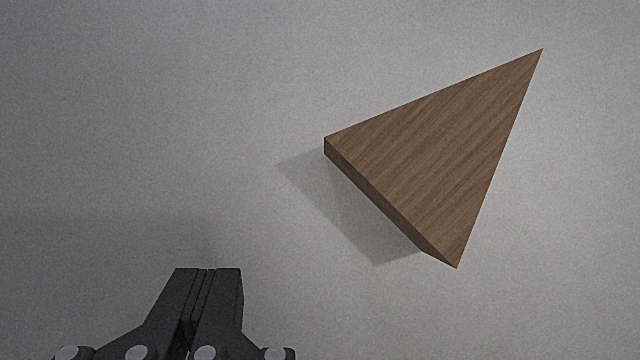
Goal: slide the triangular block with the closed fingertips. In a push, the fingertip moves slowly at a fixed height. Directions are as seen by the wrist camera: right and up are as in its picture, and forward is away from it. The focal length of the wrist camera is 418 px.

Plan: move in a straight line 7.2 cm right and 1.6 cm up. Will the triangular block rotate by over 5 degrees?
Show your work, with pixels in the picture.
The push goes from (210, 284) to (460, 229).
In the picture, it goes mostly right.
The center of mass is at (423, 157).
The push's line passes below the center of mass.
Pushing right, below the center of mass, turns it counterclockwise.
Answer: Yes.

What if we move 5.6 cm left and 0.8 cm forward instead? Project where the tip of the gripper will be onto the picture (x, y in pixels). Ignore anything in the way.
(36, 277)
